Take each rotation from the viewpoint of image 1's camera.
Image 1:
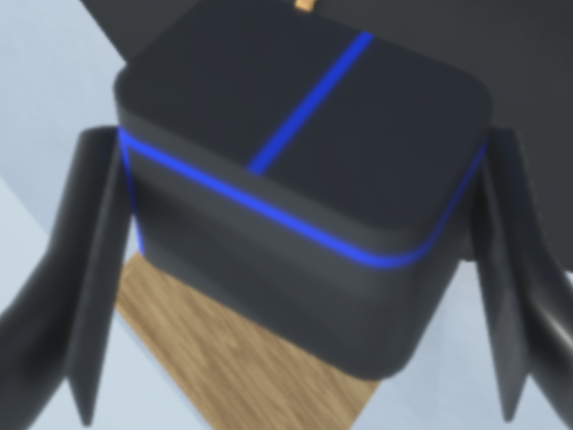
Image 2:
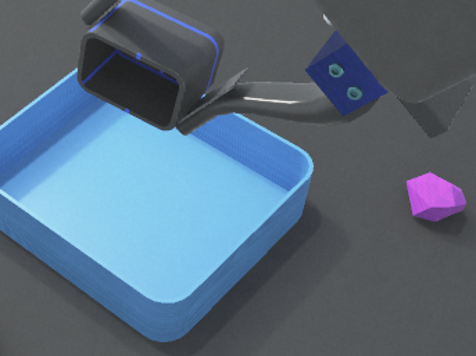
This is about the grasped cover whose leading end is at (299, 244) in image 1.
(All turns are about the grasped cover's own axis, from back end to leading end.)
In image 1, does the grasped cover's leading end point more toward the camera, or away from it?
Away

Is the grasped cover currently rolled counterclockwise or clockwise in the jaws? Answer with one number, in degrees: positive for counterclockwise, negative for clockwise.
-31

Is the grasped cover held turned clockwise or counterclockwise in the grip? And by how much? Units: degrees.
Clockwise, 31°
